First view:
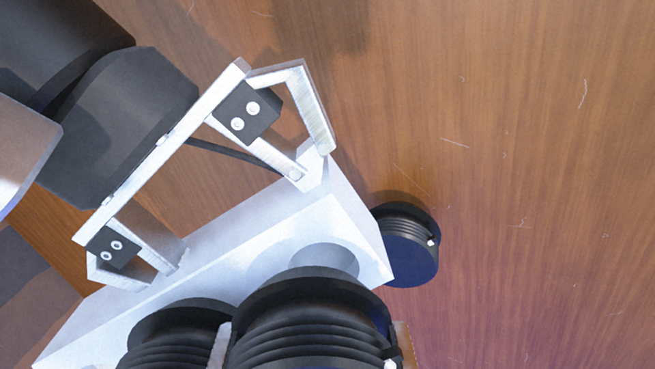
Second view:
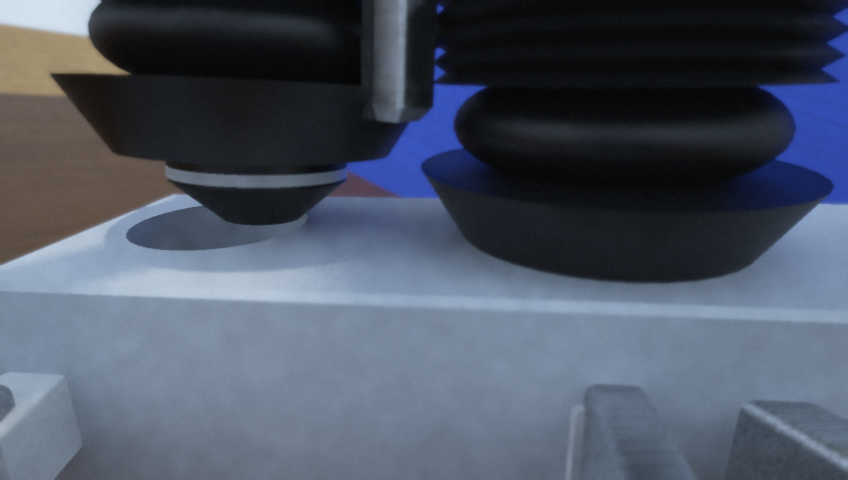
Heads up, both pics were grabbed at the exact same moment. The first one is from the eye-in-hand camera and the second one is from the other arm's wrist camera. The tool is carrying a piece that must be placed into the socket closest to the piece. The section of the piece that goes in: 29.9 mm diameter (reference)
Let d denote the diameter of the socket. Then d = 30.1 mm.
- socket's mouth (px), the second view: (221, 222)
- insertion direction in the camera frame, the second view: [0.01, 0.95, 0.31]
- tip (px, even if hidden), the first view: (312, 282)
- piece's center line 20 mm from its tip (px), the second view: (258, 102)
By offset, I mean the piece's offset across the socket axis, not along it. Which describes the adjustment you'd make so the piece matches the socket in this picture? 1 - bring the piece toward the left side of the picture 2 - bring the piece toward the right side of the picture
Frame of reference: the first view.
2
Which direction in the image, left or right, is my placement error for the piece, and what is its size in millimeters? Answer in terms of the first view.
Left, 5 mm
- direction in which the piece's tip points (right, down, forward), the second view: [-0.04, 0.97, 0.25]
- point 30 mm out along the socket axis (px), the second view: (197, 42)
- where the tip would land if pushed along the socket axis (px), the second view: (262, 220)
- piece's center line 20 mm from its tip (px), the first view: (312, 324)
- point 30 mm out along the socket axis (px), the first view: (326, 334)
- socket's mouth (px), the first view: (323, 271)
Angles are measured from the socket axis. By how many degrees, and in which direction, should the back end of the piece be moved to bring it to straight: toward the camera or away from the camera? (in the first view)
4.8°, toward the camera
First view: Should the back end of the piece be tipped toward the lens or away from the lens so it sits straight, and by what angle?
Toward the lens, 4.8°
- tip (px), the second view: (262, 217)
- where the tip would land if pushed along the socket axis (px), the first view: (312, 280)
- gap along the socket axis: 1 mm
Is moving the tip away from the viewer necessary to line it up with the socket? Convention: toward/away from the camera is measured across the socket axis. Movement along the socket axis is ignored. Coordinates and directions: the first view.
no
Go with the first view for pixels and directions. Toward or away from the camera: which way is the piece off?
Away from the camera
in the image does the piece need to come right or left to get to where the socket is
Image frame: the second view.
left
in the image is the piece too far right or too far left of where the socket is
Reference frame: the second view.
too far right
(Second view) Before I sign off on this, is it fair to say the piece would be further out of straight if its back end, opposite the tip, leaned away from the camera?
Yes
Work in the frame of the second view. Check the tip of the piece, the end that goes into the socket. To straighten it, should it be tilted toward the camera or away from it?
Away from it
